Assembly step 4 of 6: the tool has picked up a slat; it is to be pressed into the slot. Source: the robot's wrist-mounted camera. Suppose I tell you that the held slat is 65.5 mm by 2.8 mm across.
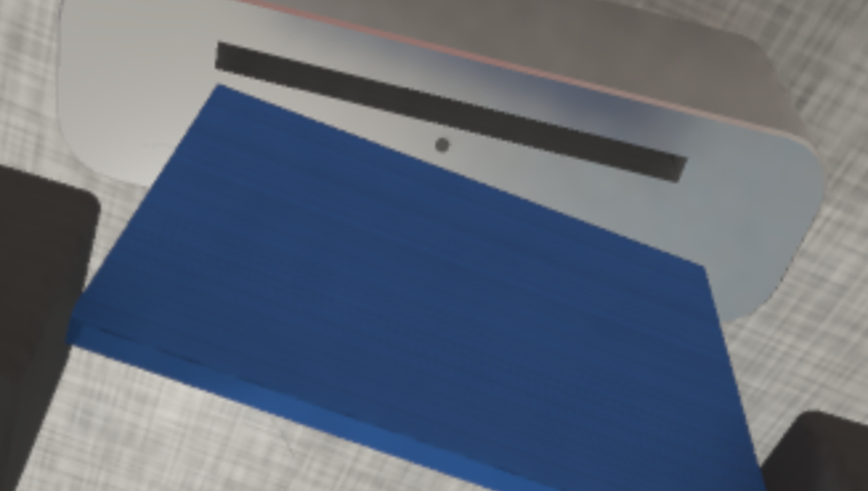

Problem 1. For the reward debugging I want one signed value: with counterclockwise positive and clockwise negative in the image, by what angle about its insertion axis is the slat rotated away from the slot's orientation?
-7°
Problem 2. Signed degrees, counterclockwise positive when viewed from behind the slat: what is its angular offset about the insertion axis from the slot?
-7
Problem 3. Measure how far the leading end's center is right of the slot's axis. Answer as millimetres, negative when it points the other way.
2.8
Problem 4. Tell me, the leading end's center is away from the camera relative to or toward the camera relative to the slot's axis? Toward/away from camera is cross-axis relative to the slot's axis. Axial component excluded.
Away
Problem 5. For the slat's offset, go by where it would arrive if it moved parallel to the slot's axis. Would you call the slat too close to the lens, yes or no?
No
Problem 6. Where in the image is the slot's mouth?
(450, 113)
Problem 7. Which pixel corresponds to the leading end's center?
(463, 185)
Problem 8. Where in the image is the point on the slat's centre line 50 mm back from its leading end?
(437, 434)
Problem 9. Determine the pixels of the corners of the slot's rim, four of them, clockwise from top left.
(217, 41), (688, 157), (677, 183), (214, 68)
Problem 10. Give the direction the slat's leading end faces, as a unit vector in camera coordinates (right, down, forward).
[0.13, -0.60, 0.79]
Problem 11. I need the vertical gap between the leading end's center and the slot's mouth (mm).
18.0 mm
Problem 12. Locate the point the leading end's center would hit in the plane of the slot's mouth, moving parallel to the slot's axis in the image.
(469, 129)
